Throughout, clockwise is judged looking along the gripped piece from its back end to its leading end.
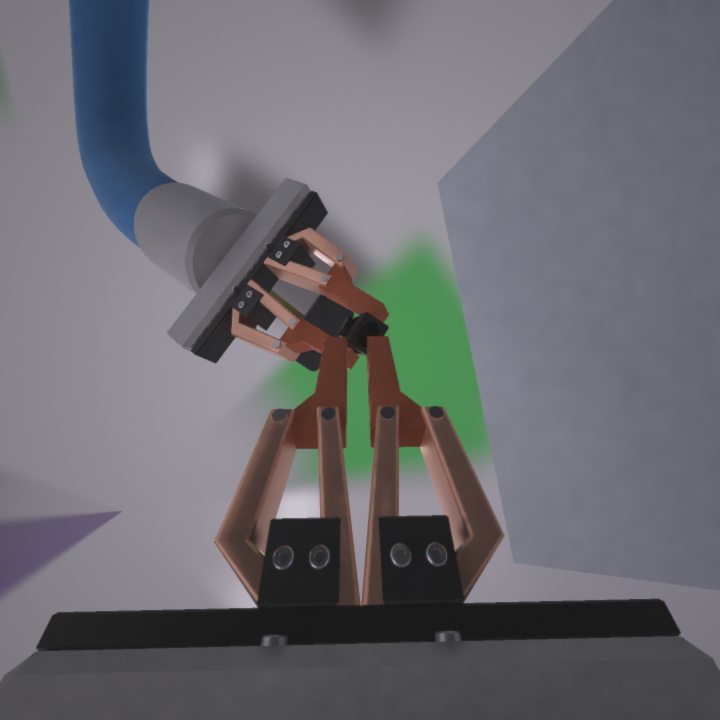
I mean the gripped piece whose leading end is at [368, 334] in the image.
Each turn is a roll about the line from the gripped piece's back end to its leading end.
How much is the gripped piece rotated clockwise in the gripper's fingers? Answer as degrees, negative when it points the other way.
+3.6
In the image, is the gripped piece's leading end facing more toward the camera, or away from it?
toward
